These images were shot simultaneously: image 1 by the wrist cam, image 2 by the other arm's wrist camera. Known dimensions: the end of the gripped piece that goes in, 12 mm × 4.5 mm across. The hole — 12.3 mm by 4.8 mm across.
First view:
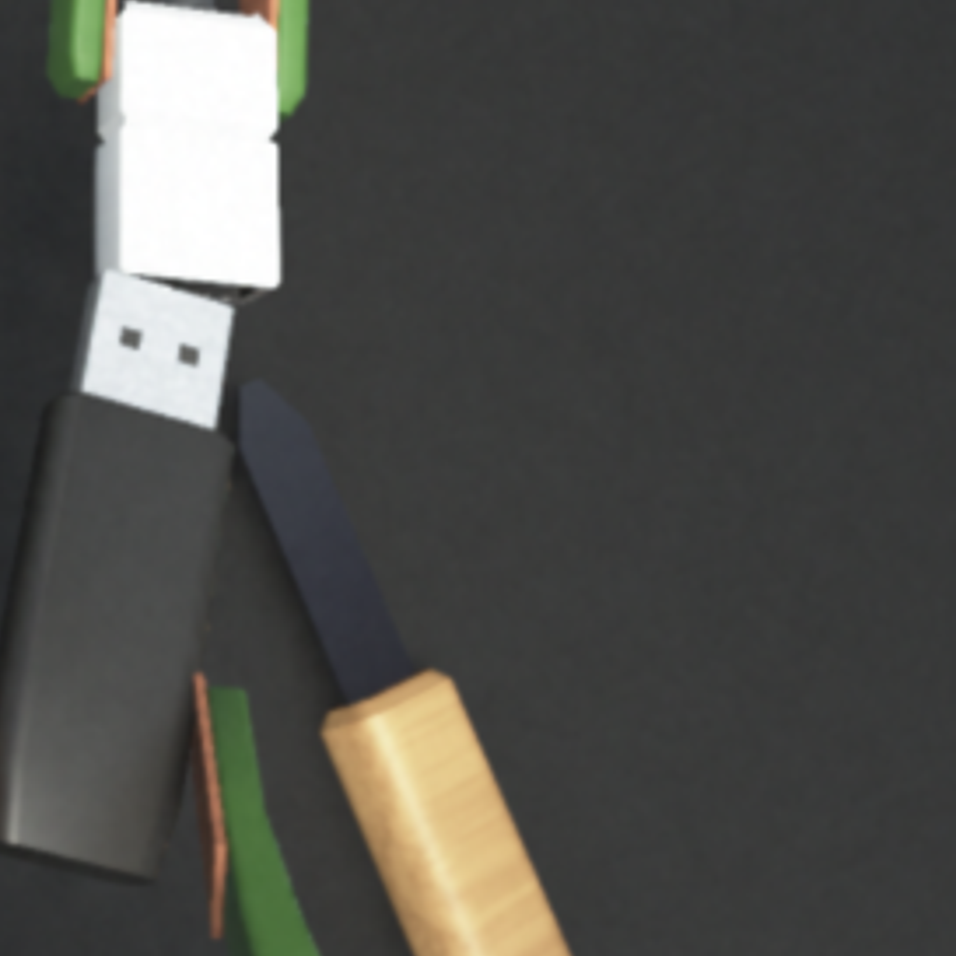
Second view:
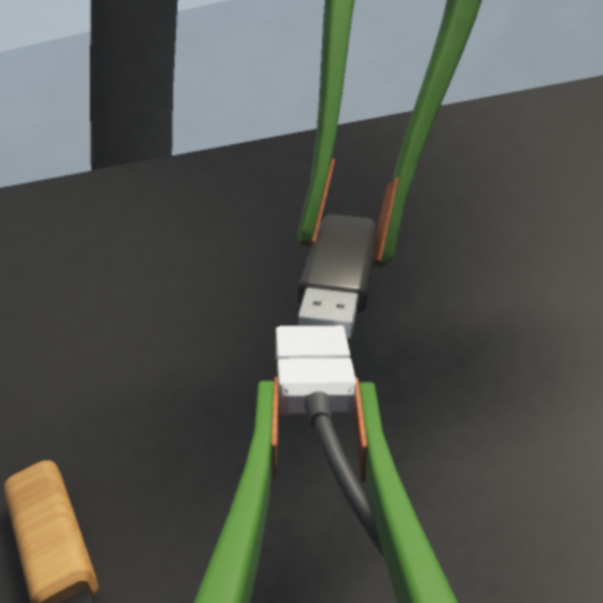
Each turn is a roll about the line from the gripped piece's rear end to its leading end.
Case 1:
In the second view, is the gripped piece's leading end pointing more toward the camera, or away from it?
Toward
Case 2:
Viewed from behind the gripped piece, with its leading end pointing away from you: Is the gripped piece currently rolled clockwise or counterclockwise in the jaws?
Clockwise
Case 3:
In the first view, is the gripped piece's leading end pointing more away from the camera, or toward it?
Away
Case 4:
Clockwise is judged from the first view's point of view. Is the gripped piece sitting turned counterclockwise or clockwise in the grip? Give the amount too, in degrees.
17.0° clockwise
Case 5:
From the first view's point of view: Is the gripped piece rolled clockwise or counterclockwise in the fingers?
Clockwise
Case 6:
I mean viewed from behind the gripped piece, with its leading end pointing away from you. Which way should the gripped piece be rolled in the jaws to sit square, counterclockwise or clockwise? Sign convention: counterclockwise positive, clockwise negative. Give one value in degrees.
17.0
